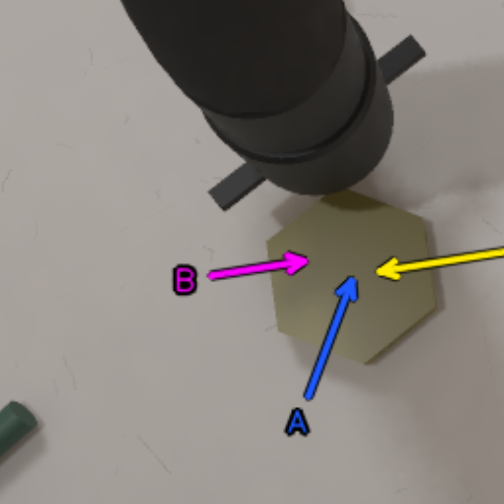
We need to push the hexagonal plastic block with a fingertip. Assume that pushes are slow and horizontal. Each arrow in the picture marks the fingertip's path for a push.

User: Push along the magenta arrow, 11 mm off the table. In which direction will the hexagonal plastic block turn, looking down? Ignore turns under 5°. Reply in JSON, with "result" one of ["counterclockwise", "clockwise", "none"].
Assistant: {"result": "clockwise"}
